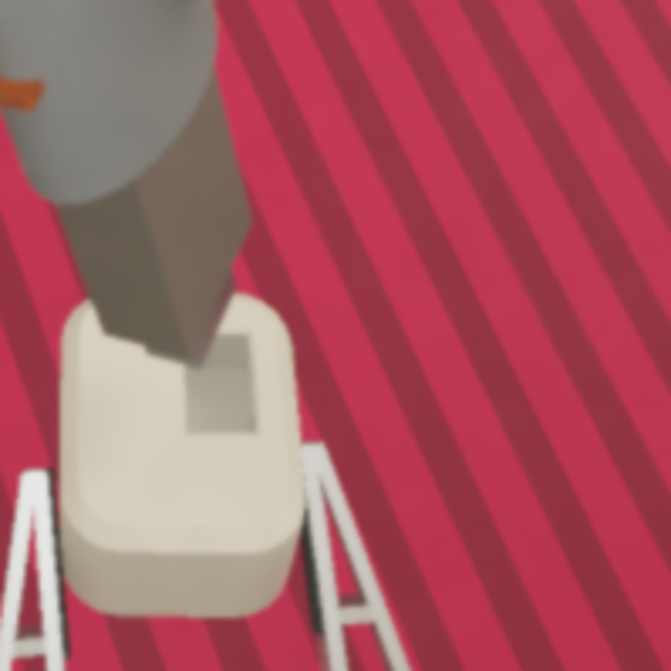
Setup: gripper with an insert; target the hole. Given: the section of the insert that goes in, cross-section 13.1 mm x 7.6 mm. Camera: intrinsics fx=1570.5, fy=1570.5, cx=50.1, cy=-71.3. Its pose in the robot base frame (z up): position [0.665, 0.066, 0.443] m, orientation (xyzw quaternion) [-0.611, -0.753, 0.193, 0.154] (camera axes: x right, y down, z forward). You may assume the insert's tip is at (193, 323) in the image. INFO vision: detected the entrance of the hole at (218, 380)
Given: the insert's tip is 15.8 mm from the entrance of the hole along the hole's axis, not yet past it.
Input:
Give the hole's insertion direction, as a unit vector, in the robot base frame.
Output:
[0.27, 0.06, -0.96]
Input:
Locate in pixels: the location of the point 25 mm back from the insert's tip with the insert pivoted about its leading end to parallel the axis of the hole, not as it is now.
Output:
(205, 214)
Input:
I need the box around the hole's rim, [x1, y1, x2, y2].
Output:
[182, 331, 257, 431]
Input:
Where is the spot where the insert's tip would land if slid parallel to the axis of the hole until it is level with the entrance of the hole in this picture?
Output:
(186, 383)
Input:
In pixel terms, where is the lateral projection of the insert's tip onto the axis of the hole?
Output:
(227, 320)
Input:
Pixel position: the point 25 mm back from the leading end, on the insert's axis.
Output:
(156, 202)
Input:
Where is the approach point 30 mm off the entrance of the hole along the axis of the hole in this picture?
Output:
(235, 260)
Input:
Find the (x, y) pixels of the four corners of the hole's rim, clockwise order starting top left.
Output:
(182, 331), (249, 332), (257, 431), (187, 430)
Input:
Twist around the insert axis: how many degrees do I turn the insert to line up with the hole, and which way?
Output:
24.5°, counterclockwise
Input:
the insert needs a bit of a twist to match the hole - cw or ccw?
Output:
ccw
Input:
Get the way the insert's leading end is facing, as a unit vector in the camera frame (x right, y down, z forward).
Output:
[0.23, 0.74, 0.63]
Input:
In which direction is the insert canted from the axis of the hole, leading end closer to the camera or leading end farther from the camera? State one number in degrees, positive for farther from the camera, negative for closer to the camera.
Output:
-2.7
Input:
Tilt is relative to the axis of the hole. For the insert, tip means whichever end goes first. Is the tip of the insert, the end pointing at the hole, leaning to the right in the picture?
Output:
Yes
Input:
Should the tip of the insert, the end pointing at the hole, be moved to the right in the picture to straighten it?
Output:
No
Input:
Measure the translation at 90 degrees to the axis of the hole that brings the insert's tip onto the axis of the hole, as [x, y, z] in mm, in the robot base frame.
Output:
[-1.4, 4.3, -0.1]
